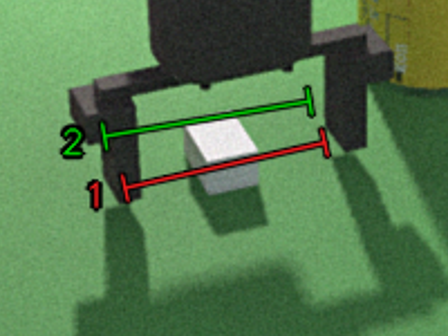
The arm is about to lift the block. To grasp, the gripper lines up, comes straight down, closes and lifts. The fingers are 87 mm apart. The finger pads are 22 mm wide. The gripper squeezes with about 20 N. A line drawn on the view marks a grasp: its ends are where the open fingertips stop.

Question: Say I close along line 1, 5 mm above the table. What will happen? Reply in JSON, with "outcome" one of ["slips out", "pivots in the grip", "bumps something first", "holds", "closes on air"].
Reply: {"outcome": "holds"}
